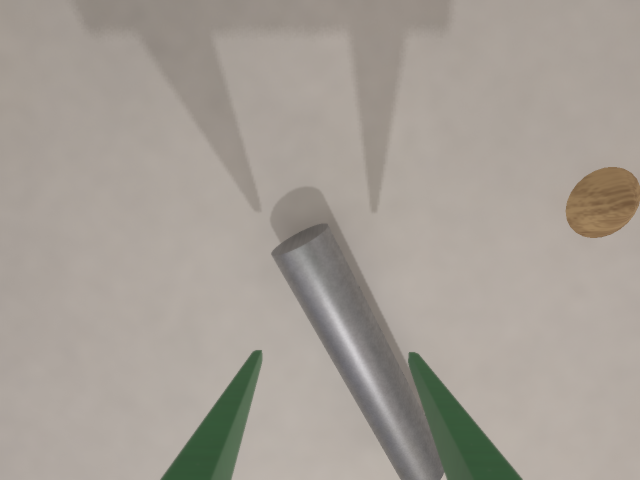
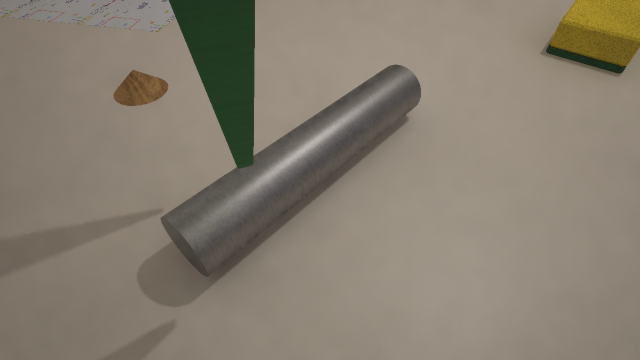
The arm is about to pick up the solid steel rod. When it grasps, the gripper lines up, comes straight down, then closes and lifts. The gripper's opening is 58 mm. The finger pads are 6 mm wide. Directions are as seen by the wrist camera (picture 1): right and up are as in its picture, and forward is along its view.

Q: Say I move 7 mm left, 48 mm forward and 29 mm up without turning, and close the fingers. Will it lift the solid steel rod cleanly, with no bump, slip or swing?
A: No.

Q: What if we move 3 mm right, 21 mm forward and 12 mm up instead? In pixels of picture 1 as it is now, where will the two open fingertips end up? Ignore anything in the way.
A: (277, 312) and (401, 313)

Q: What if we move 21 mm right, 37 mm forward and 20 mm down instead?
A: (315, 366) and (426, 367)

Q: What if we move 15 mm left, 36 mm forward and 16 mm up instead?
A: (245, 297) and (357, 299)

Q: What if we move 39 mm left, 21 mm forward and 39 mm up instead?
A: (188, 254) and (312, 255)

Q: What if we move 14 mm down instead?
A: (262, 390) and (408, 392)

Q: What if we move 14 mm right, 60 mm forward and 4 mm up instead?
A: (304, 310) and (401, 311)

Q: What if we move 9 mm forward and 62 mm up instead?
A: (266, 201) and (402, 202)

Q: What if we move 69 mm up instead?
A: (262, 180) and (408, 181)
